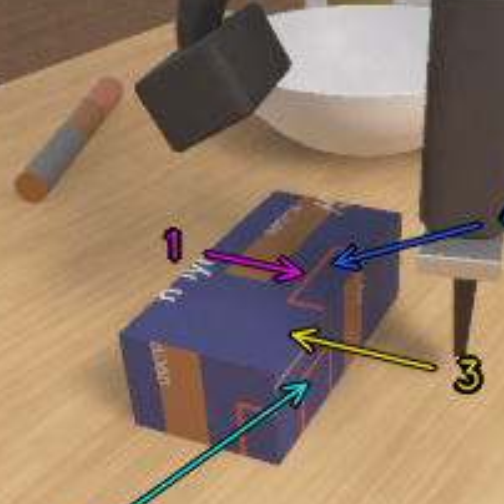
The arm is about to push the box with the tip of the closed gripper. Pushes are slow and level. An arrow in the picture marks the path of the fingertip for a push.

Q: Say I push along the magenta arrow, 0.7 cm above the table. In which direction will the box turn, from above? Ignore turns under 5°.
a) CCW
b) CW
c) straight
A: b
